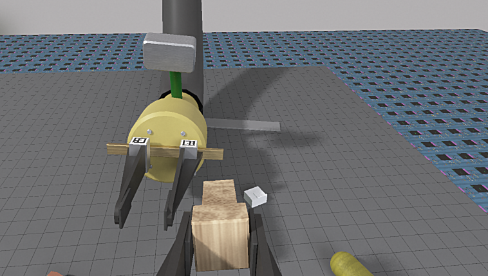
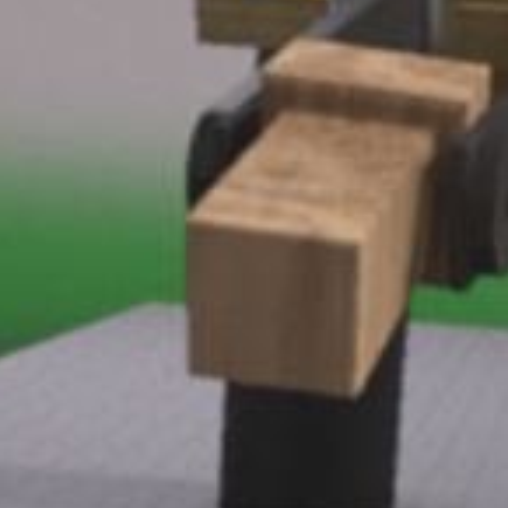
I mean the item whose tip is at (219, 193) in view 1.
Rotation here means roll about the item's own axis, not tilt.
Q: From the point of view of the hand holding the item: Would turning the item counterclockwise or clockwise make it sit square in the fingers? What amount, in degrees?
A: Clockwise, 5°
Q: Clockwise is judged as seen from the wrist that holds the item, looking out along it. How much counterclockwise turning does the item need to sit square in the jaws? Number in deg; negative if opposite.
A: -5
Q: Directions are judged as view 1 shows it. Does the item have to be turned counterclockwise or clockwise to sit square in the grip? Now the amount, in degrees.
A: Clockwise, 5°
